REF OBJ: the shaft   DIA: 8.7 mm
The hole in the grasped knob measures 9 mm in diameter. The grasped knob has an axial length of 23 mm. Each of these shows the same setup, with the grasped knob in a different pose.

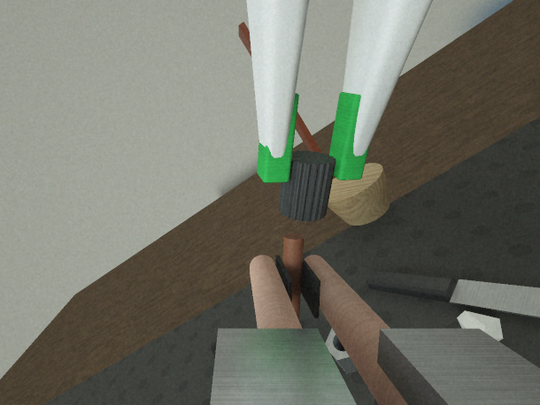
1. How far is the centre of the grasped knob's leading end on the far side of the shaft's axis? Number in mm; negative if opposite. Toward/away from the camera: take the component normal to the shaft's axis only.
-2

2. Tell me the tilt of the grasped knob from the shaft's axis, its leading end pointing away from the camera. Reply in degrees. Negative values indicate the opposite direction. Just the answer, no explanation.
14

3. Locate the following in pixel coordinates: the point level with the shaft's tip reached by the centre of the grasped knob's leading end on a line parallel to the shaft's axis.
(300, 238)

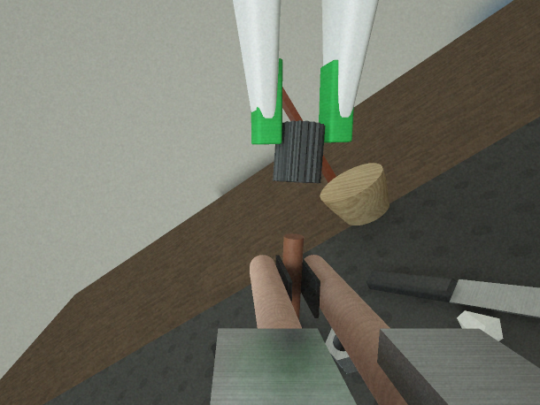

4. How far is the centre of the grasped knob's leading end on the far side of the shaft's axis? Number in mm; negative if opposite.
0

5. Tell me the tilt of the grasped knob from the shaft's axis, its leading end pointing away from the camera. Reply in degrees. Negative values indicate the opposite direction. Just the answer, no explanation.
-8

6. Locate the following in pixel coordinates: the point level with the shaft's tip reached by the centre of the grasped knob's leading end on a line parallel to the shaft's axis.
(293, 236)

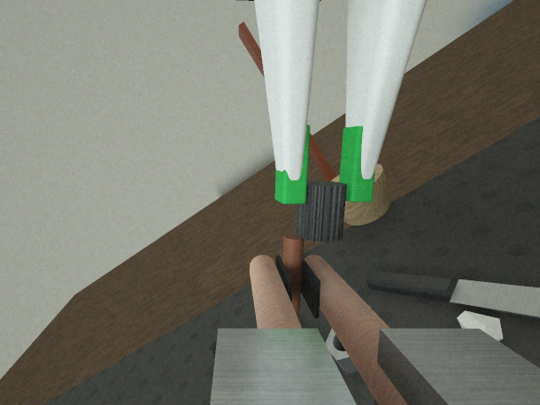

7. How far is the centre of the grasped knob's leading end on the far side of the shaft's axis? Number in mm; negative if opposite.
4

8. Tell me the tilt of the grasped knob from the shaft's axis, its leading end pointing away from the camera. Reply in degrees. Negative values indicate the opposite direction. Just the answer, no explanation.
0

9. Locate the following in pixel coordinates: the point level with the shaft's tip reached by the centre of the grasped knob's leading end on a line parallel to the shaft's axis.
(318, 235)

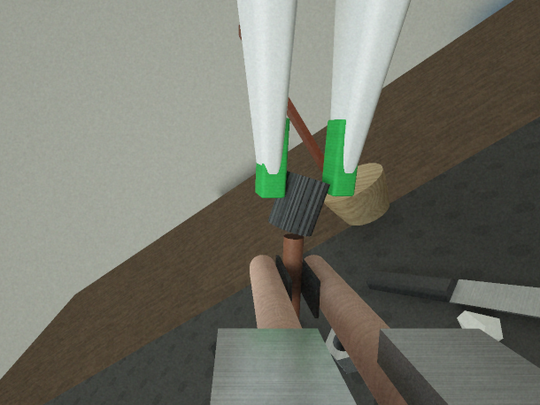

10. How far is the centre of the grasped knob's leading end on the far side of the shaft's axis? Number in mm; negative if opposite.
0

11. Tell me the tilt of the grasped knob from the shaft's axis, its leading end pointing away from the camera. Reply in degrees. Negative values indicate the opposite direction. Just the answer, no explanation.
-5

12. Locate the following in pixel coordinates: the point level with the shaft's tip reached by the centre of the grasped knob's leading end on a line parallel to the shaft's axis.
(289, 235)

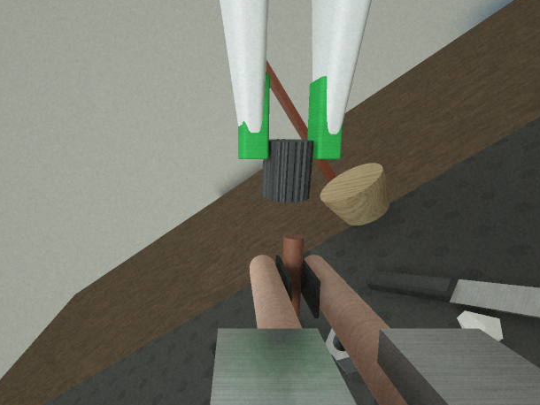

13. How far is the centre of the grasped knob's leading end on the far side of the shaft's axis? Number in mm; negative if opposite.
-1

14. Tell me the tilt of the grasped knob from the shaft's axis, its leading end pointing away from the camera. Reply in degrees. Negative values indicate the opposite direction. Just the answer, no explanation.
5

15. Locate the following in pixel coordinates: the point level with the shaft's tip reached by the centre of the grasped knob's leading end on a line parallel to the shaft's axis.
(283, 236)

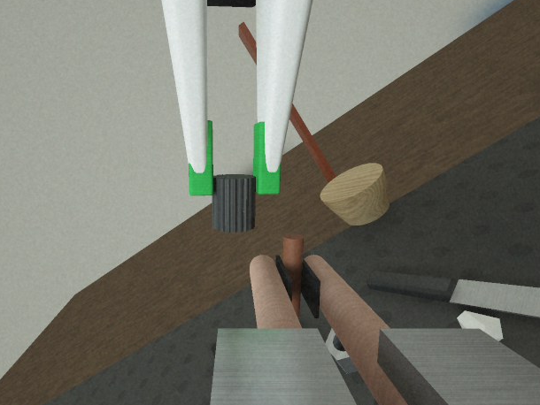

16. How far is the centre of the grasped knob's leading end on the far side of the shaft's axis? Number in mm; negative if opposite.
6

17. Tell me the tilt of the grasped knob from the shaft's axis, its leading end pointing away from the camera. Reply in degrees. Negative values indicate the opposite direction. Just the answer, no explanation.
1

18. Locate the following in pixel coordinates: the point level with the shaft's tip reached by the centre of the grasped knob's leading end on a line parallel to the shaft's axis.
(233, 230)
